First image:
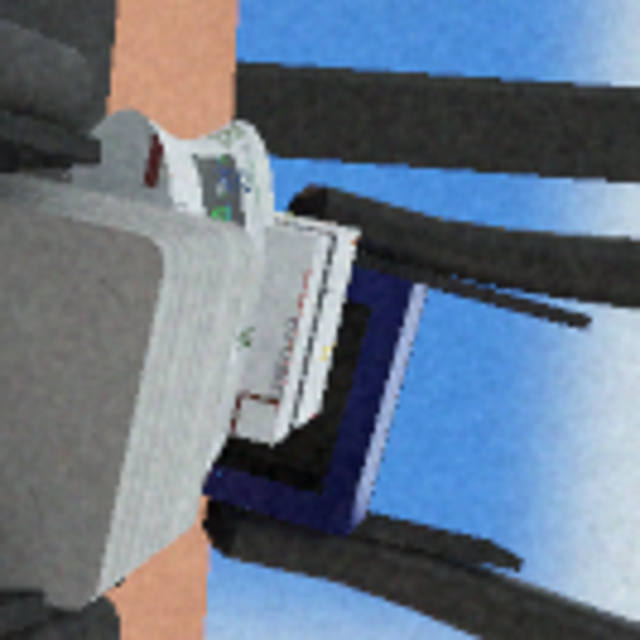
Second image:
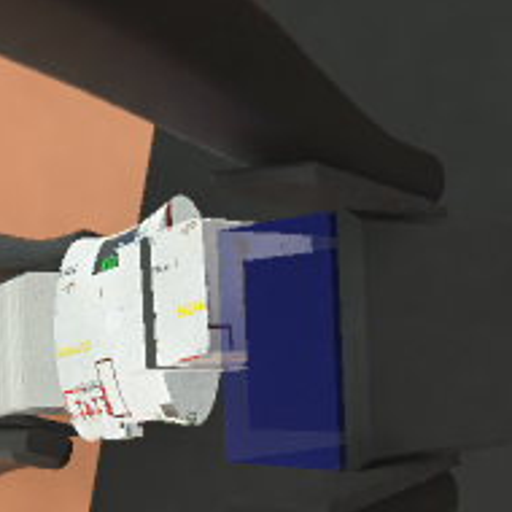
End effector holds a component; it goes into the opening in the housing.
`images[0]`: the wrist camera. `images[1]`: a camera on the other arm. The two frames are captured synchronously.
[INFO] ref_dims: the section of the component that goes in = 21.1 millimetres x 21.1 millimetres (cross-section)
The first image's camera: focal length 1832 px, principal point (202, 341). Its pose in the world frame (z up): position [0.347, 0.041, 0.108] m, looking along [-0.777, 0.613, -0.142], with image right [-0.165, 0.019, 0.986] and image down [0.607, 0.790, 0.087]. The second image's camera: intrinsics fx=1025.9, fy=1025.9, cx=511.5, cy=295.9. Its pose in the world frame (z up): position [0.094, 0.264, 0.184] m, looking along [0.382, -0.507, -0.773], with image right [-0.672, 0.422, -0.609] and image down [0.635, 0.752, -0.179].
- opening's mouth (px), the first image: (253, 374)
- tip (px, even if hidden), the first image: (250, 300)
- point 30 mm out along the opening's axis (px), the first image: (209, 380)
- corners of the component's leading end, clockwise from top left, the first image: (185, 194), (355, 233), (316, 406), (150, 364)
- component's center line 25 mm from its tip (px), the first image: (195, 317)
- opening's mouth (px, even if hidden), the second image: (312, 341)
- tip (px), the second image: (262, 287)
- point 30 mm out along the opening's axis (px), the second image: (197, 346)
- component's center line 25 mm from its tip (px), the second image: (181, 311)
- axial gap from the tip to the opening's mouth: 12.6 mm
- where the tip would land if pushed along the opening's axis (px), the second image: (314, 282)
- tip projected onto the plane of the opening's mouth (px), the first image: (267, 302)

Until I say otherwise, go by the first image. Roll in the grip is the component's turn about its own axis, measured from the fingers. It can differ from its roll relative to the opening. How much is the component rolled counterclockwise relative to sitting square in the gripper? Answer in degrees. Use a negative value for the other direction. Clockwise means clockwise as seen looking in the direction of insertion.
-16.7

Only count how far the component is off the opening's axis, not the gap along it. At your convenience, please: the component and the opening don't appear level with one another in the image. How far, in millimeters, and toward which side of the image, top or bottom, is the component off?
Toward the top, 8.7 mm

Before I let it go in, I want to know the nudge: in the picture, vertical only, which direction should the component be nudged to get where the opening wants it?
Down

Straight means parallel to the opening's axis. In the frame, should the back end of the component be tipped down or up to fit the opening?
up

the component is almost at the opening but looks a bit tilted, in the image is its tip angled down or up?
its tip is angled up.

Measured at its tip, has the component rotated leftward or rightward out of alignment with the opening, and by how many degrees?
Rightward, 3.9°

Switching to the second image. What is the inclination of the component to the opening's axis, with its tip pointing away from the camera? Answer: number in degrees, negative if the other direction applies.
-2.2

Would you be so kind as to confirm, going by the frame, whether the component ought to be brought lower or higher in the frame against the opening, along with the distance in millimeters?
Lower, 8.8 mm

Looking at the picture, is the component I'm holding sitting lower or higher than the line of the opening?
higher
